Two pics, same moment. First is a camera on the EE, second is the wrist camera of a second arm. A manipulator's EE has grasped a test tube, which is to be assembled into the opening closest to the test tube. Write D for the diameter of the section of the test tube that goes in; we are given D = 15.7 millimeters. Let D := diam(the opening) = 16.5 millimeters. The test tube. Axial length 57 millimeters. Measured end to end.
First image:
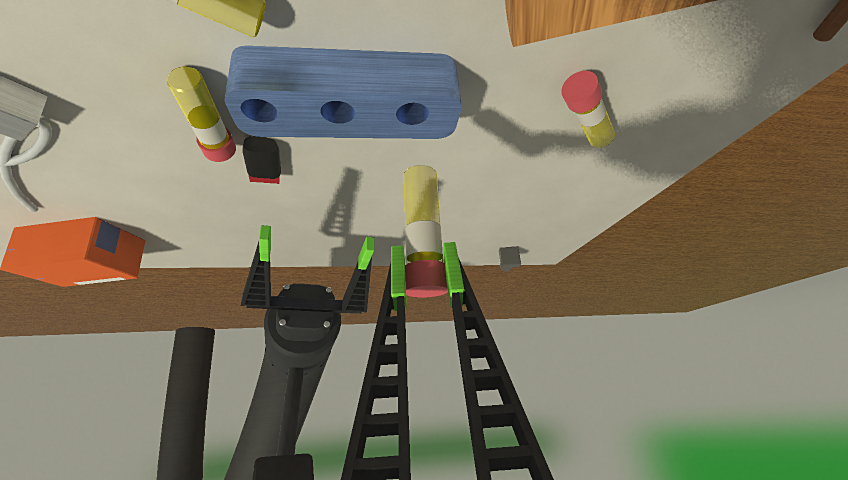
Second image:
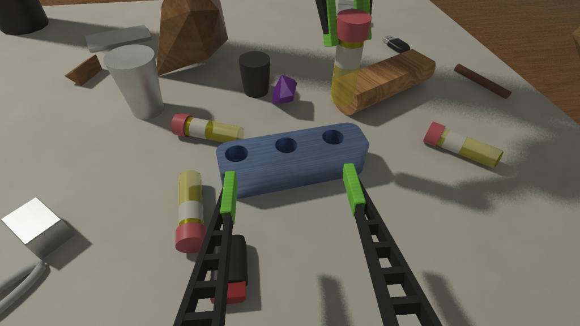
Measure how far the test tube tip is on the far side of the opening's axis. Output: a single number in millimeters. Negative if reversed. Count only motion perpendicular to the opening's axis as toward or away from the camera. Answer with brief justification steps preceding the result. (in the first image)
The first image: leading end at (420, 173), opening at (412, 114)
The second image: leading end at (341, 100), opening at (333, 137)
Let g be the gap along the axis, d the offset away from the first image's camera, and s the offset to the right in the first image
s ≈ 1.5 mm
In the first image it looks 26.6 mm out along the axis: 0.77 g + 0.64 d = 26.6
In the second image it looks 25.5 mm out along the axis: 0.74 g - 0.55 d + 0.38 s = 25.5
Solving: g = 34.1 mm, d = 0.5 mm
=> 0.5
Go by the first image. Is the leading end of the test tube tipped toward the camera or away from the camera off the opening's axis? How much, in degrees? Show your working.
Leading end at (420, 173)
50 mm back along its center line: (425, 275)
If it were straight, that would be at (427, 274)
The difference has a component of 0.1 px away from the camera
At about 0.7 px/mm, that's 0.1 / 0.7 = 0.1 mm
Its back end leans asin(0.1 / 50) = 0° that way
=> 0 deg
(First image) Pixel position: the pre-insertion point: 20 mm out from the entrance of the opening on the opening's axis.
(414, 147)
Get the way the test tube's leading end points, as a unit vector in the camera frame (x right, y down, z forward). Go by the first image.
[-0.05, -0.93, 0.37]
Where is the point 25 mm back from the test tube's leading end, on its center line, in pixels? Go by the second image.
(346, 67)
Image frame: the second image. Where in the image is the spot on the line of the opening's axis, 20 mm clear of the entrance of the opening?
(336, 116)
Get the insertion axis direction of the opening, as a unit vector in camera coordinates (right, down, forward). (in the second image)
[-0.03, 0.68, 0.73]
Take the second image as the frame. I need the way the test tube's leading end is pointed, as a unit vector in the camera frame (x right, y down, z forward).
[-0.01, 0.67, 0.74]
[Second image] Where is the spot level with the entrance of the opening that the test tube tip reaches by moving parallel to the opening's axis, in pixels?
(335, 137)
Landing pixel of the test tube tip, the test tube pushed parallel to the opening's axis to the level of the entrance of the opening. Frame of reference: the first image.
(415, 114)
